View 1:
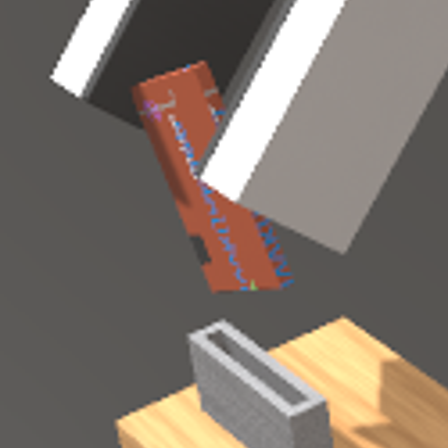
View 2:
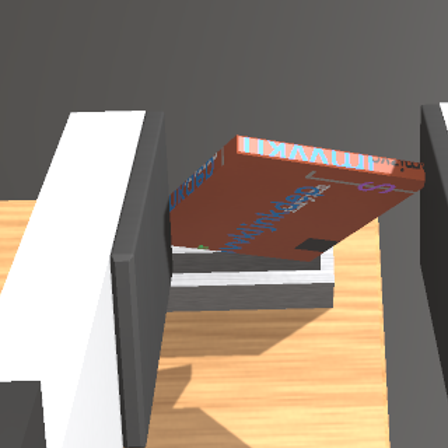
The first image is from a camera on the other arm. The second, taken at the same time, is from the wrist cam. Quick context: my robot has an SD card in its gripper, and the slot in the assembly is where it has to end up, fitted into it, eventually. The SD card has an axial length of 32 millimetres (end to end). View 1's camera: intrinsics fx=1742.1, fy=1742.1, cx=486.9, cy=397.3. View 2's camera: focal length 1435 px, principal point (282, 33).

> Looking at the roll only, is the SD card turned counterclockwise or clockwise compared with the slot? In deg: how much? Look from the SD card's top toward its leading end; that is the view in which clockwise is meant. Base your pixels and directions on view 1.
0 deg
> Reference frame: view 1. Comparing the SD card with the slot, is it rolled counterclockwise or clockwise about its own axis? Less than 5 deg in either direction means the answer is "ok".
ok
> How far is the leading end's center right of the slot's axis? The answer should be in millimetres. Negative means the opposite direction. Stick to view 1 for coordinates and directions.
1
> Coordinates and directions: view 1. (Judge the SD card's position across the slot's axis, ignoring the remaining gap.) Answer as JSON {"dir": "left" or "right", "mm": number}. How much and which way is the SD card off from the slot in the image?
{"dir": "right", "mm": 1}
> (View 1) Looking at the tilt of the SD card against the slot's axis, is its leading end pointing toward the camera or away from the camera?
toward
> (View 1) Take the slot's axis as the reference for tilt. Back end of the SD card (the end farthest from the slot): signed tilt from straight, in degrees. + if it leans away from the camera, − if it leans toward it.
23°
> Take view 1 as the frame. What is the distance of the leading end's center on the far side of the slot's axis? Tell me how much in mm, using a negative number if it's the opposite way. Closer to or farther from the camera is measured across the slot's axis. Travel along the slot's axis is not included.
1
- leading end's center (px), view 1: (251, 288)
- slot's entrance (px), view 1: (255, 366)
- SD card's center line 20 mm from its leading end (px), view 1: (198, 156)
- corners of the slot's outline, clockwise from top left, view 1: (203, 336), (219, 329), (309, 398), (293, 406)
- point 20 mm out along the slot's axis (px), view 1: (236, 249)
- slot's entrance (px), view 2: (229, 262)
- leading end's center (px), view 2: (224, 244)
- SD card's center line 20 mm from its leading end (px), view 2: (290, 193)
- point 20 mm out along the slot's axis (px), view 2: (221, 217)
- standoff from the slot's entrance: 13 mm
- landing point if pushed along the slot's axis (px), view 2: (229, 272)
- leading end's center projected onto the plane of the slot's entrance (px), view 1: (263, 363)
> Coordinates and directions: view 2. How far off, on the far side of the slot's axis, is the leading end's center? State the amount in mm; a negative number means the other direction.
-1
